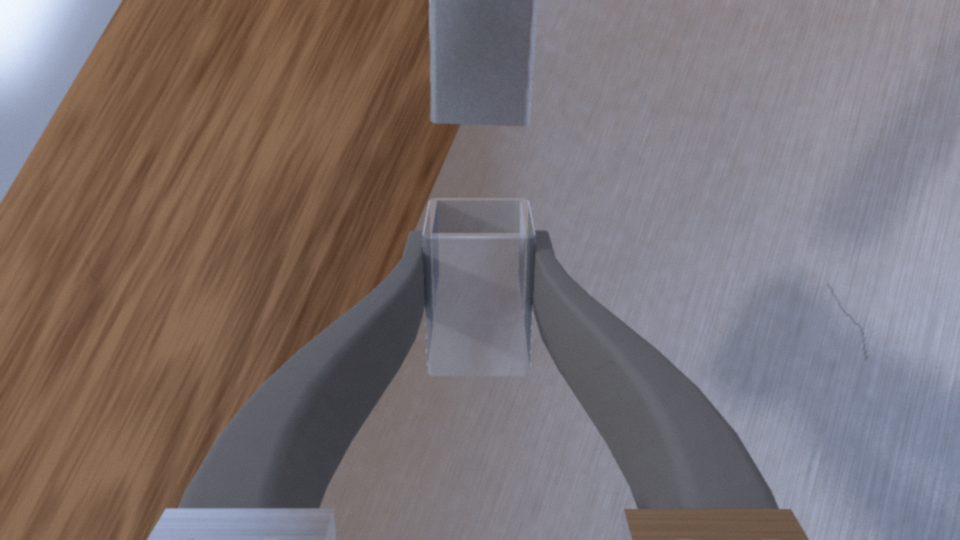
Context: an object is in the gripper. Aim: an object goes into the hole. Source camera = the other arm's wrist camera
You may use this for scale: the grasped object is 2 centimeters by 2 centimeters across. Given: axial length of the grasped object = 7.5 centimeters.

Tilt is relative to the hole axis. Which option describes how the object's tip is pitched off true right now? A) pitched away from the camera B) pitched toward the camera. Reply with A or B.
A
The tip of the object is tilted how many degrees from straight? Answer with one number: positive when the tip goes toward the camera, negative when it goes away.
-6°
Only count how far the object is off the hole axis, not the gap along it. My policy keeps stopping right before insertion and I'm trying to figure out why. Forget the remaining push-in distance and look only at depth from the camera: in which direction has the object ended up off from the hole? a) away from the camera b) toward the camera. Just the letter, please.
b
